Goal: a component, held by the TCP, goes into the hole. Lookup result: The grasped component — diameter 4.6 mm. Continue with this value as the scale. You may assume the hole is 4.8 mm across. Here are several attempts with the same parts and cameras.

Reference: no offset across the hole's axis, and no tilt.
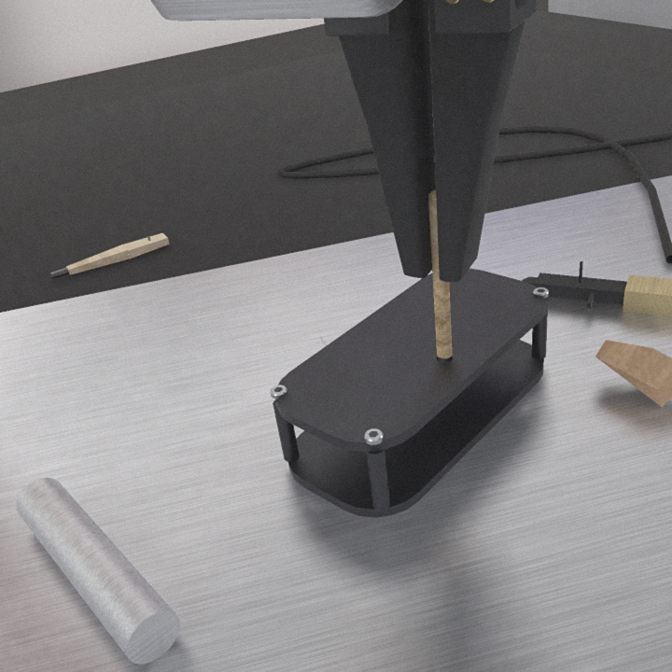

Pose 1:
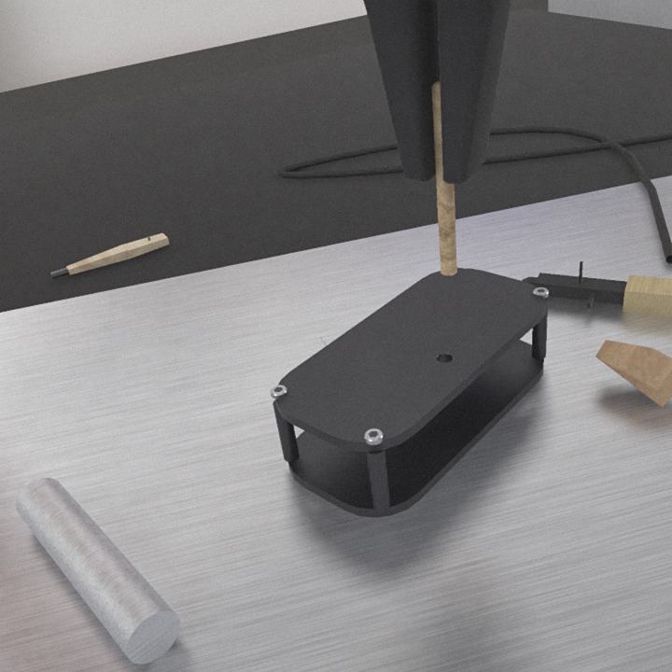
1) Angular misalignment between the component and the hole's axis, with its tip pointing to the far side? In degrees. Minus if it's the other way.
0
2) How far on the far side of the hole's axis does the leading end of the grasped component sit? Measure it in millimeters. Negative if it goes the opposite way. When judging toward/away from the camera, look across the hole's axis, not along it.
-0.9
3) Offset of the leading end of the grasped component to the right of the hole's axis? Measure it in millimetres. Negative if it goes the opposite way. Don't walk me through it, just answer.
2.3
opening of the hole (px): x=444, y=357
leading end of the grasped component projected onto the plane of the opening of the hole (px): x=452, y=359
